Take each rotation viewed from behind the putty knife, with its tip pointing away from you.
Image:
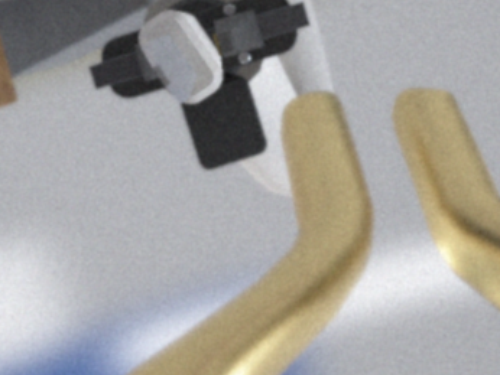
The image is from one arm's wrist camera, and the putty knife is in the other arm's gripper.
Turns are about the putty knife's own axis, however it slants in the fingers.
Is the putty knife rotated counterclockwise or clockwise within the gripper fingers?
clockwise

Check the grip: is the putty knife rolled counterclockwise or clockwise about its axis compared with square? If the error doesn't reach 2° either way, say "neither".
clockwise
